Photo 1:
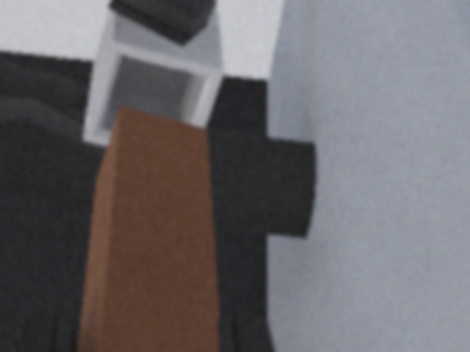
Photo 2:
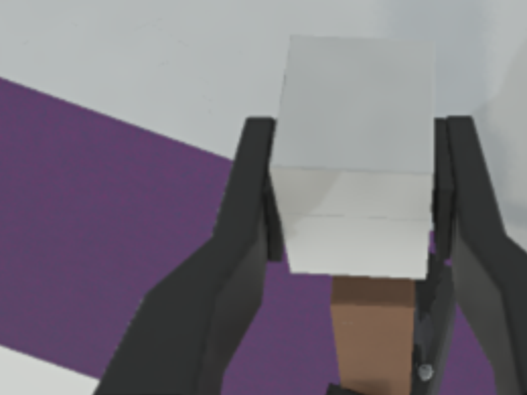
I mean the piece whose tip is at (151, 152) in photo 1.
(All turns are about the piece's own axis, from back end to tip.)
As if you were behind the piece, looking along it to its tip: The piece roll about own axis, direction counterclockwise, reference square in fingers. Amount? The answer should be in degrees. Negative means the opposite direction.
-15

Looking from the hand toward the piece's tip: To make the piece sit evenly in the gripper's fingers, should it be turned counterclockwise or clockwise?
counterclockwise
